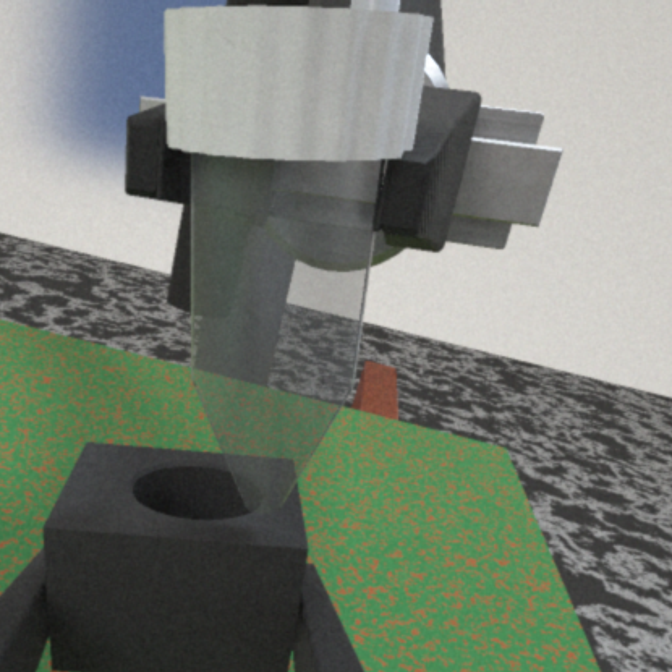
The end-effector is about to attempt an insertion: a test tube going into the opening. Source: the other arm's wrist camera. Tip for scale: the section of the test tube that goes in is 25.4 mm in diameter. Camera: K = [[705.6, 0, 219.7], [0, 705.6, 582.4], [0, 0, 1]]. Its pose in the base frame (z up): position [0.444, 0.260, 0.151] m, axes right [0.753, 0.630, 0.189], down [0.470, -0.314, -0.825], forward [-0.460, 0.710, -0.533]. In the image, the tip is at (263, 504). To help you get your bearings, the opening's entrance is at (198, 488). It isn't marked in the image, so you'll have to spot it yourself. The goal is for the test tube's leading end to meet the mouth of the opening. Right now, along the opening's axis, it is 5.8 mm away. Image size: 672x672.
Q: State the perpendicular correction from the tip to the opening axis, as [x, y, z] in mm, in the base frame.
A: [-20.2, 6.4, -1.5]
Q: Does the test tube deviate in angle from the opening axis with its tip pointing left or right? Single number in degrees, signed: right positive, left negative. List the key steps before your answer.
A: Tip at (263, 504)
50 mm back along its center line: (286, 178)
If it were straight, that would be at (303, 176)
The difference has a component of 18.3 px left
At about 7.39 px/mm, that's 18.3 / 7.39 = 2.5 mm
Its back end leans asin(2.5 / 50) = 3° that way, so its tip points right
Answer: +3
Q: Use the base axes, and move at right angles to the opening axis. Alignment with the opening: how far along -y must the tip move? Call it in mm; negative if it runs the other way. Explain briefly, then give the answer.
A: Move right ≈ -12.4 mm, along [0.79, 0.60, 0.11]
Move farther from the camera ≈ 17.2 mm, along [-0.60, 0.80, -0.01]
y: -12.4 × 0.6 + 17.2 × 0.8 = 6.3 mm
Answer: -6.3
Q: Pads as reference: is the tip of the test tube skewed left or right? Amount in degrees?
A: 4° right
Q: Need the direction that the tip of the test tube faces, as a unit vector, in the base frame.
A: [0.09, 0.15, -0.98]
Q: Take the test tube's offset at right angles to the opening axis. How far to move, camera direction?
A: 17.2 mm away from the camera.
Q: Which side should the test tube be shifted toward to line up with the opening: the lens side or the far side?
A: the far side
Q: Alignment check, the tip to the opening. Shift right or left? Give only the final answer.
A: left
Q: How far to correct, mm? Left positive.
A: 12.4 mm
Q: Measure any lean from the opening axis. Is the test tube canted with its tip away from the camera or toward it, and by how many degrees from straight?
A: Tip away from the camera, 4°
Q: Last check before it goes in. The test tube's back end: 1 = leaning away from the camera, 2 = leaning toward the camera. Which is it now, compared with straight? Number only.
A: 2
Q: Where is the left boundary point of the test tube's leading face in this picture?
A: (245, 504)
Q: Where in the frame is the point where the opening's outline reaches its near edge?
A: (192, 517)
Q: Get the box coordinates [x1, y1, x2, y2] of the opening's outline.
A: [132, 462, 262, 518]
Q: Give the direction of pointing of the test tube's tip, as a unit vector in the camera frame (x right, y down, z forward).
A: [-0.02, 0.81, 0.59]
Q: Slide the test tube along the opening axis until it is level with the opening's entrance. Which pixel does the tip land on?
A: (259, 534)
